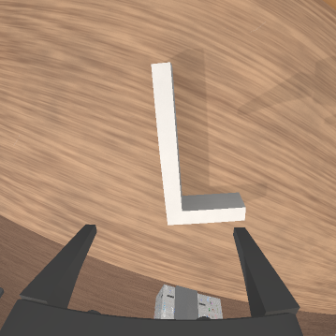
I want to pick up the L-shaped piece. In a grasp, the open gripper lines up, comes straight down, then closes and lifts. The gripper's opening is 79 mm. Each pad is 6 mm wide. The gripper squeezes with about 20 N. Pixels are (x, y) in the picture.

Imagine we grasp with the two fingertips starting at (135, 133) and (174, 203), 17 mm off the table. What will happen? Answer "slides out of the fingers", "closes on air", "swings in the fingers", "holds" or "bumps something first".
bumps something first
